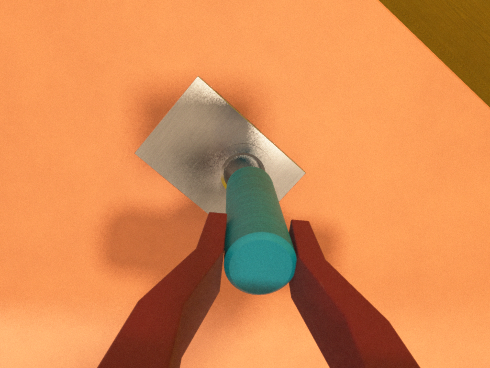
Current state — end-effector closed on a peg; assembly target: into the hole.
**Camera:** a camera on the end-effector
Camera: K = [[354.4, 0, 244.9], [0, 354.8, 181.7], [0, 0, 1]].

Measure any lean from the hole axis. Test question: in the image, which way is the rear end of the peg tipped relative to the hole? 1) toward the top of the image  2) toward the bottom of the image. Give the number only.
2

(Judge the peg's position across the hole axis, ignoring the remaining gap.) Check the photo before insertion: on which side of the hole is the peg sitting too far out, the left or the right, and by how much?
The right, 4 mm

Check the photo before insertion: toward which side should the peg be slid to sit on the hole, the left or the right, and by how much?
The left, 4 mm

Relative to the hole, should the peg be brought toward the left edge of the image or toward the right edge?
It should be brought toward the left edge.
